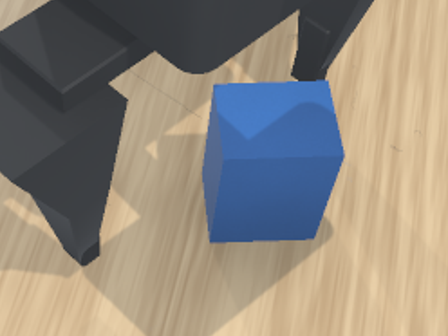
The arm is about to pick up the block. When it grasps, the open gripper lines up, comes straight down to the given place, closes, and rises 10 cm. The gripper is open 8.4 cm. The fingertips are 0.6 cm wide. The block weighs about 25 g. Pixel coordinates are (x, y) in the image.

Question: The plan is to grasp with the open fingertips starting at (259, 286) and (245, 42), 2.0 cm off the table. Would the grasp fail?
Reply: No.
